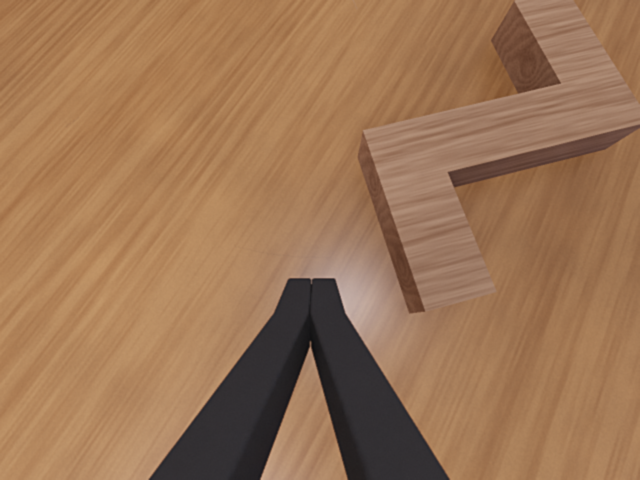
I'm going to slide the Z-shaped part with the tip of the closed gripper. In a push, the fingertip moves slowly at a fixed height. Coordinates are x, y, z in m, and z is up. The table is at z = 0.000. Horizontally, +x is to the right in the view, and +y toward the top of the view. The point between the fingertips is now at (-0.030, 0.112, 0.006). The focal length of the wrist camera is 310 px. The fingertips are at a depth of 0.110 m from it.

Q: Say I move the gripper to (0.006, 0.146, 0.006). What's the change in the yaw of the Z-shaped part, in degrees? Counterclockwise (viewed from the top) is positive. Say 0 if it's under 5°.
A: 0
